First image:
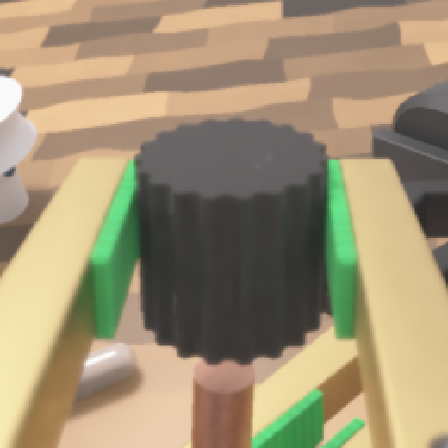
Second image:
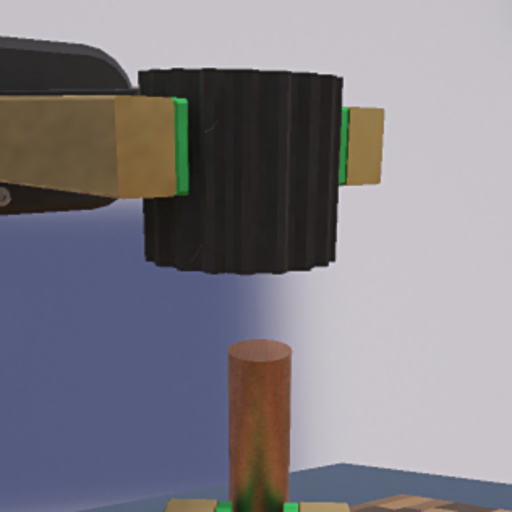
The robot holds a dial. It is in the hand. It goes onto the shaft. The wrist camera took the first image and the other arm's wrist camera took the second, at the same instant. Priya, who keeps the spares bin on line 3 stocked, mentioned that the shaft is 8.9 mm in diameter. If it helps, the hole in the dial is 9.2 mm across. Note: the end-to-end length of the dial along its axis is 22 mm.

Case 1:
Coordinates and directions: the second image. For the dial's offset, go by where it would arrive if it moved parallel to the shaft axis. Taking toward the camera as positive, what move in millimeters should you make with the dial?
1.5 mm

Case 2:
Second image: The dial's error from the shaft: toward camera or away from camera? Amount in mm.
Away from camera, 1.5 mm.

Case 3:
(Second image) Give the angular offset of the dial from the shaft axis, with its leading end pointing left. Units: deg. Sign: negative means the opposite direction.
0
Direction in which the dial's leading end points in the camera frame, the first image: [0.00, 0.96, 0.27]
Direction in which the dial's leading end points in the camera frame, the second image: [-0.02, 0.95, 0.31]
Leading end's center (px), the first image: (233, 305)
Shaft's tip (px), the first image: (224, 372)
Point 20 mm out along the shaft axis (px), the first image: (230, 245)
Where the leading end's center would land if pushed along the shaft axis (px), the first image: (230, 385)
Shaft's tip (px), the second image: (259, 349)
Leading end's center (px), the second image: (240, 257)
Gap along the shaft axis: 12.6 mm
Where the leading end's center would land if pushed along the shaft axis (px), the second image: (241, 346)

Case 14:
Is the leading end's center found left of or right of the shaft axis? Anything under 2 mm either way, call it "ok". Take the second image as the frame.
Left

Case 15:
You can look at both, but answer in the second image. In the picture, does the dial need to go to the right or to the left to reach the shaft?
It needs to go to the right.
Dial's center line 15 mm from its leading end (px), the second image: (241, 138)
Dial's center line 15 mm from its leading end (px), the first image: (232, 205)

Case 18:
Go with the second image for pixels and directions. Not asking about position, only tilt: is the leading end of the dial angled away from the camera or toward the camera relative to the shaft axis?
Toward

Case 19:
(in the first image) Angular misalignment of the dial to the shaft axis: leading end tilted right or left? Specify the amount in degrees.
3 deg right

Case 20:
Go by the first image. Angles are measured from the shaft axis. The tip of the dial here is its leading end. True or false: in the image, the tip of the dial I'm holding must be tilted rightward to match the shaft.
False

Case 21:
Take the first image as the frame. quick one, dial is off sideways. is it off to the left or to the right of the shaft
to the right

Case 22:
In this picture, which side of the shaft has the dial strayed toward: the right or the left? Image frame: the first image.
It has strayed toward the right.
